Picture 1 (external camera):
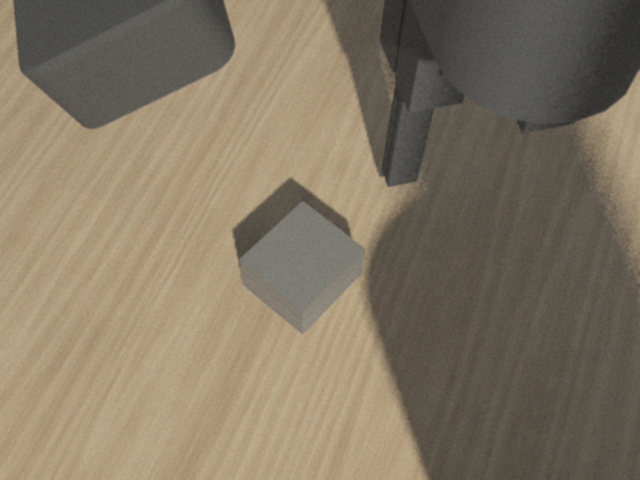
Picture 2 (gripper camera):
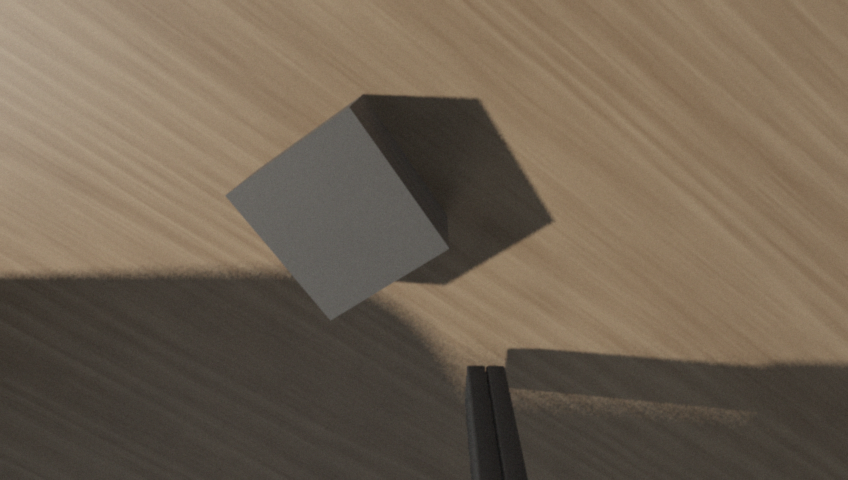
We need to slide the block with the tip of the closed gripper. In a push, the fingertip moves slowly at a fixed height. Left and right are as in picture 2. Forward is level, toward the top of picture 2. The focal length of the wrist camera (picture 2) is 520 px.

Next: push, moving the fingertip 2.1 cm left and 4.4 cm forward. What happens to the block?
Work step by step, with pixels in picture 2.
The push goes from (484, 383) to (389, 205).
In picture 2, it goes mostly up.
The center of mass is at (346, 206).
The push's line passes right of the center of mass.
Pushing up, right of the center of mass, turns it counterclockwise.
Answer: It slides, and turns counterclockwise by about 30° (seen from above).
